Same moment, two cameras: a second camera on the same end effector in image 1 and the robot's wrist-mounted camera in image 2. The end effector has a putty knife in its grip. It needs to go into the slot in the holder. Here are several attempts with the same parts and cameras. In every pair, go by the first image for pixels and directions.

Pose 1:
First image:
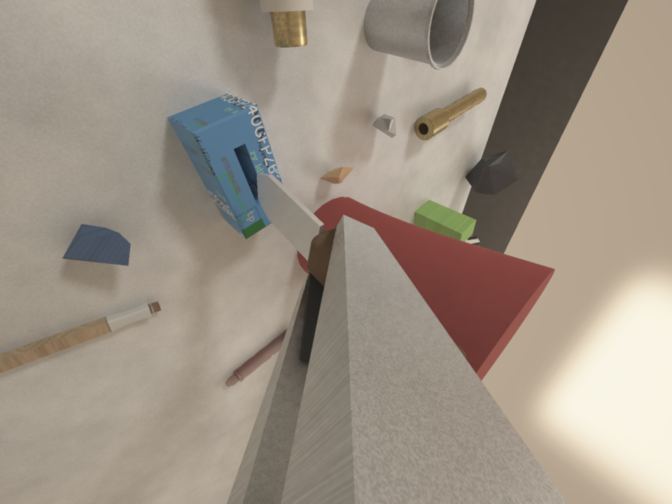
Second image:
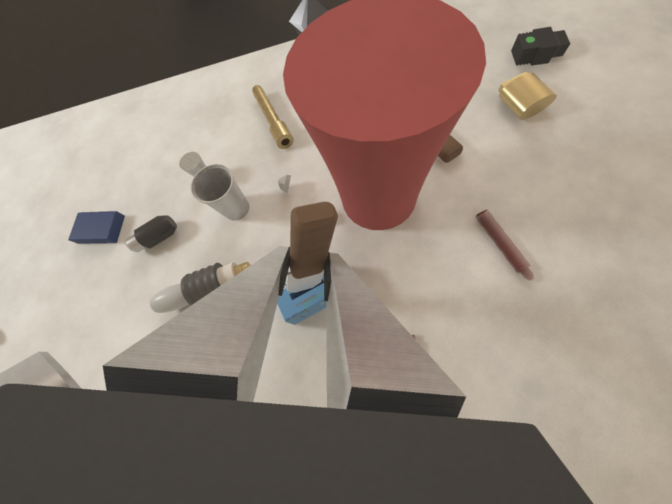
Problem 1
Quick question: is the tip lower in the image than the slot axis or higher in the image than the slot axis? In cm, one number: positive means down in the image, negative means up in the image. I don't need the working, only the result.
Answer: 0.21
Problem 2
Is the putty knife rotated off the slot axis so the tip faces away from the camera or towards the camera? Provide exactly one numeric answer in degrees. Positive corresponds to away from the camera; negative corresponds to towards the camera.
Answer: -16
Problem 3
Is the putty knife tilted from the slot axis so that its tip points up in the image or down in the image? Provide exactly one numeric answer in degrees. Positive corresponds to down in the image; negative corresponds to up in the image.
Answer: -10
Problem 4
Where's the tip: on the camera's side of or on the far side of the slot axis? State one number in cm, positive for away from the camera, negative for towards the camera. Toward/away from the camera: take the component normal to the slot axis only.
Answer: -0.26

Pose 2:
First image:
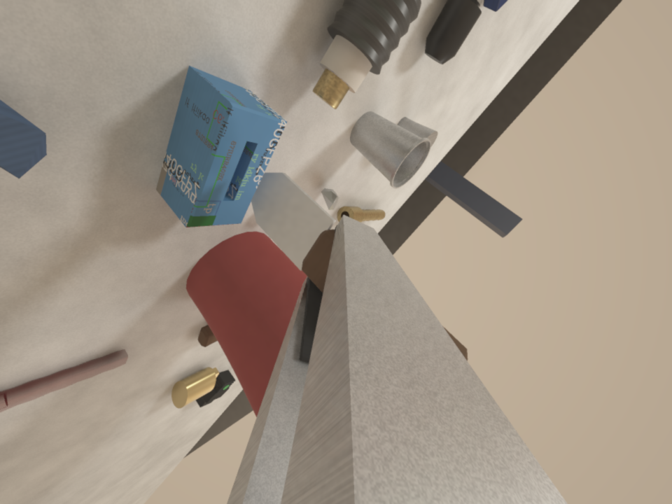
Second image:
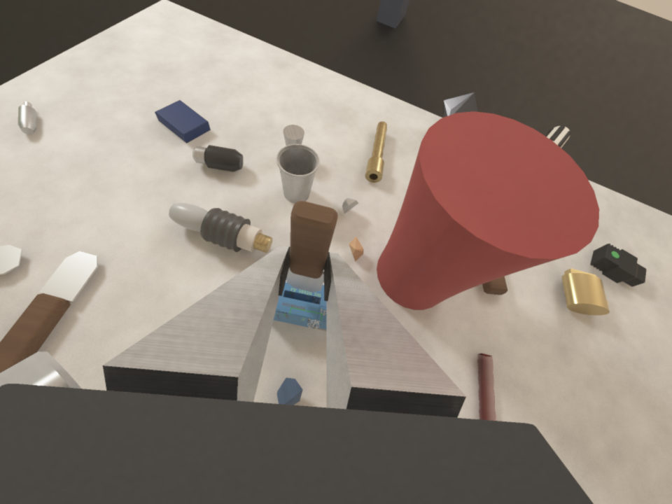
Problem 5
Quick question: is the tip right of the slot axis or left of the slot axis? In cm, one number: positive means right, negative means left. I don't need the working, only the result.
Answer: 0.15
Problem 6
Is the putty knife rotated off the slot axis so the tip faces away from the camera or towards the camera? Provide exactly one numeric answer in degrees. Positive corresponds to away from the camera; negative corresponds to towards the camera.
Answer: 0
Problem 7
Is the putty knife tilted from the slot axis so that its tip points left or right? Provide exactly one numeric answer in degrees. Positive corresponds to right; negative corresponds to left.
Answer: 0
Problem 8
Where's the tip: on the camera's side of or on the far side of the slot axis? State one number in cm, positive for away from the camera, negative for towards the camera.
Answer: 0.22

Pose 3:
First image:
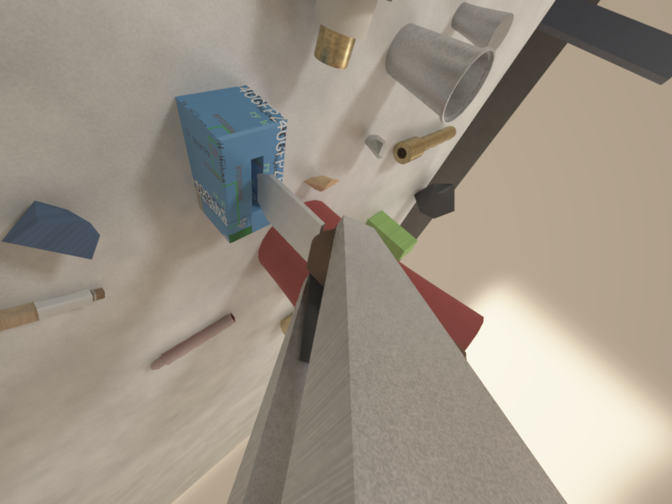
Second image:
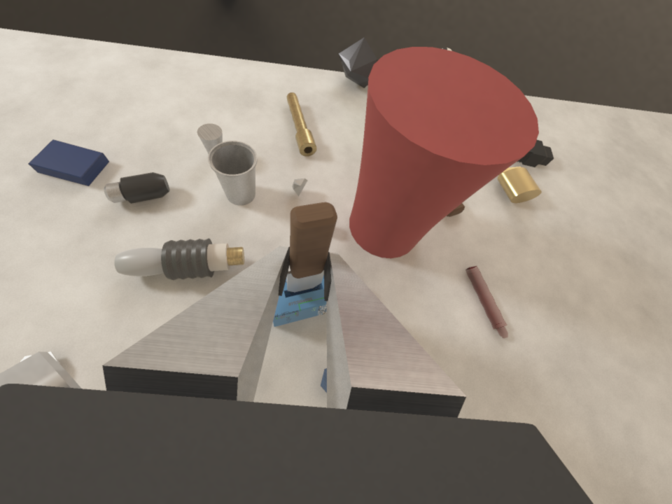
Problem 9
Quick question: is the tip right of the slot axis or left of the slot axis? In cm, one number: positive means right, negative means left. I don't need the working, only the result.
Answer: 0.00
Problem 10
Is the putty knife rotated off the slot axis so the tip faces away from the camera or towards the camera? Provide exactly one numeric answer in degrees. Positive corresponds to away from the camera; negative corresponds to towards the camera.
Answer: 0
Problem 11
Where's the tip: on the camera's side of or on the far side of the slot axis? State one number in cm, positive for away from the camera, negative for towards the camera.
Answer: 0.00

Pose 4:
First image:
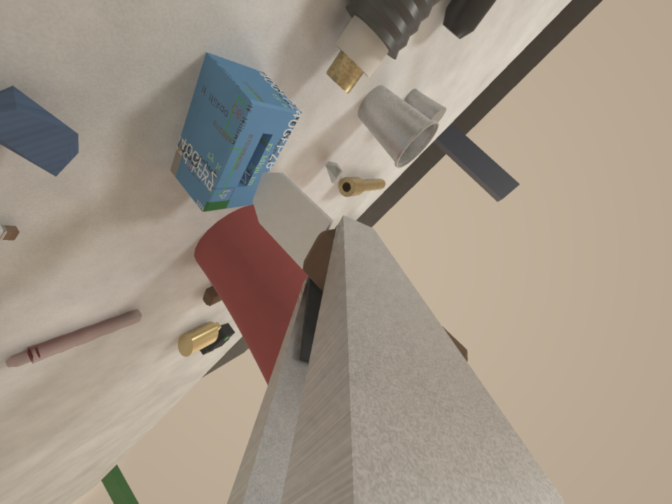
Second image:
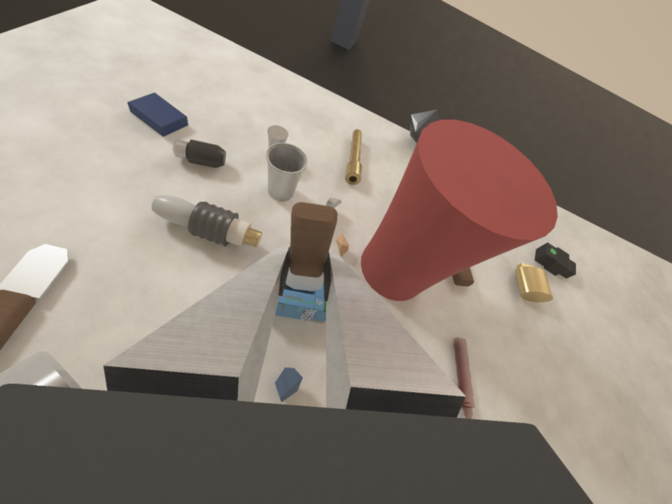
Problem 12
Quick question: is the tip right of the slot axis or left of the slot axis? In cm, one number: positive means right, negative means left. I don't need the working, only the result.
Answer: -0.54
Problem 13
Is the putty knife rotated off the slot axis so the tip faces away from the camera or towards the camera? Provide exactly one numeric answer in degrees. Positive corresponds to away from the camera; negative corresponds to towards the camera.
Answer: 8
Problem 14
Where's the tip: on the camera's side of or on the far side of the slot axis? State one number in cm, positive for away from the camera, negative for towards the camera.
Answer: -0.26
